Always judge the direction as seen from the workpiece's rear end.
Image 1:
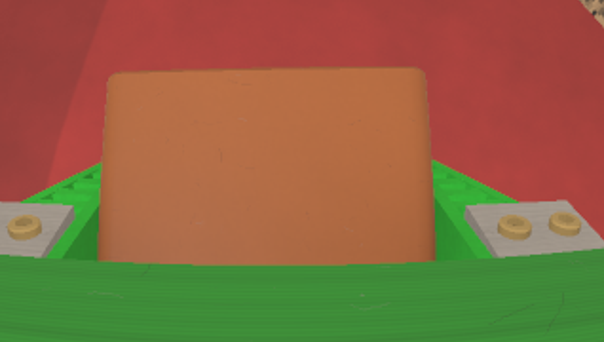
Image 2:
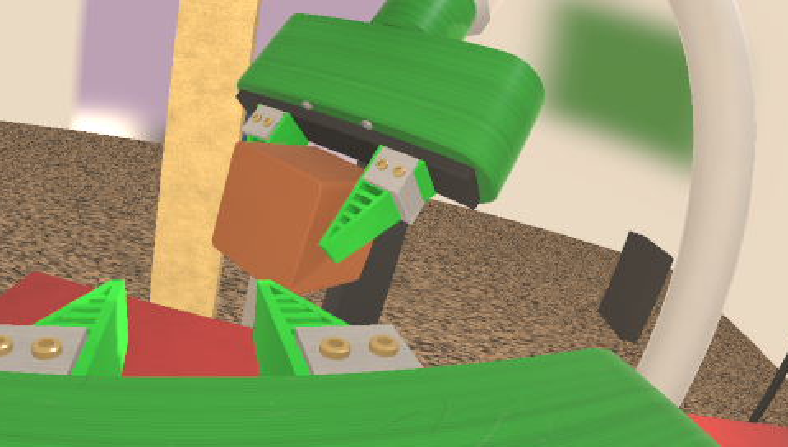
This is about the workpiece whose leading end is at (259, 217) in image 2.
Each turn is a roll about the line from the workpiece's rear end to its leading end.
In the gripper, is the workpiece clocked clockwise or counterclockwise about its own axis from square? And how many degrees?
3° counterclockwise

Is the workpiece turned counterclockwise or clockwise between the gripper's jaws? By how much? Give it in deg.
3° counterclockwise
